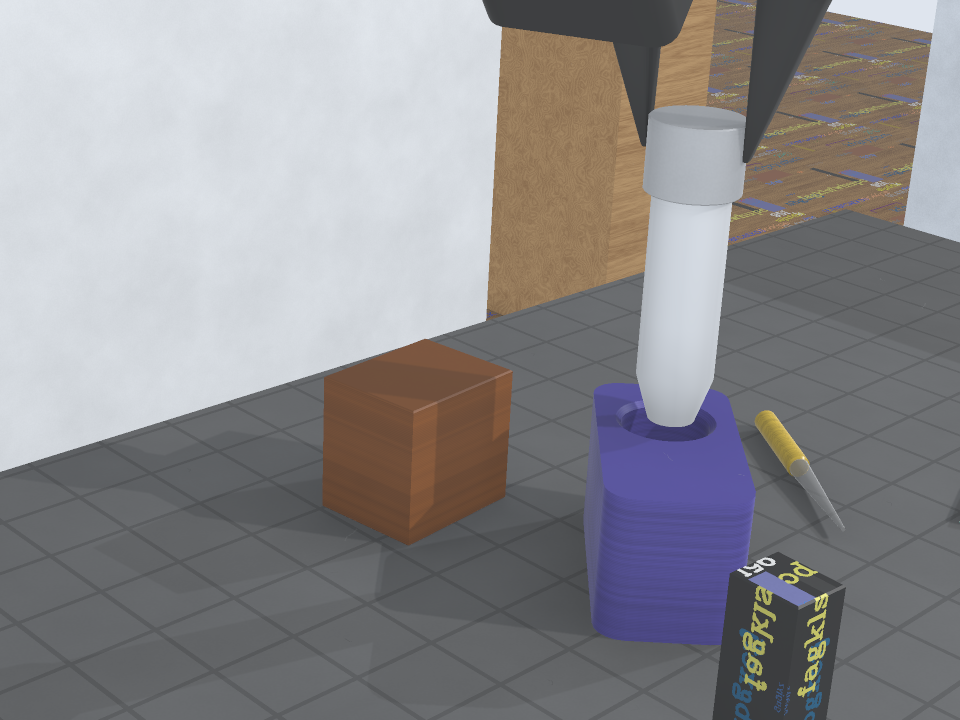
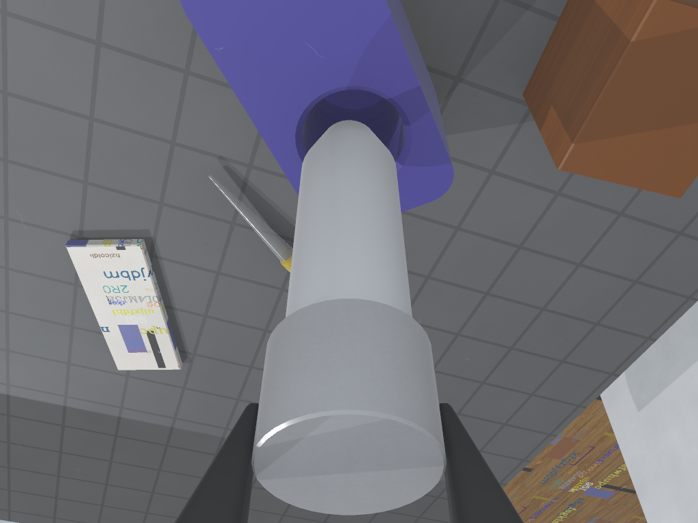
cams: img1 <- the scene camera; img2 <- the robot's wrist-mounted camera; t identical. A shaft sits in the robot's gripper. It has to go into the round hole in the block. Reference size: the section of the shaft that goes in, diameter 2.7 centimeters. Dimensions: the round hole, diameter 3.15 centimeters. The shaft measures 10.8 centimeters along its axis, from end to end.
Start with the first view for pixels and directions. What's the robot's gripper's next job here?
Shift the shaft 1.6 mm left. Then push it straight in.
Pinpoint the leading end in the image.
(670,417)
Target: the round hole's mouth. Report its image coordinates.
(665,419)
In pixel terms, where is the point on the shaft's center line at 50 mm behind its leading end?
(683,283)
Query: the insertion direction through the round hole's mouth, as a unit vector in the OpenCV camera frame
[-0.05, 0.92, 0.38]
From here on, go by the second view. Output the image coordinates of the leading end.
(348,144)
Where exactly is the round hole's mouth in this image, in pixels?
(353,140)
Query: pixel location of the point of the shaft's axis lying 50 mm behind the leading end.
(348,251)
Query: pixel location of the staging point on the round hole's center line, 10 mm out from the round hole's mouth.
(353,158)
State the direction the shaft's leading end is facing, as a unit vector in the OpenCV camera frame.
[0.00, -0.66, 0.75]
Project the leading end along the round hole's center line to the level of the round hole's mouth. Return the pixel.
(349,142)
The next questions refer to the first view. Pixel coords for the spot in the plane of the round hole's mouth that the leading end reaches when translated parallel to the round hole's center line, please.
(670,420)
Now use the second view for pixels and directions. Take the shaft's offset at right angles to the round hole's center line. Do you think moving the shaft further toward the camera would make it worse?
No
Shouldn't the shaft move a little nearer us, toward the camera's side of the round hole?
Yes
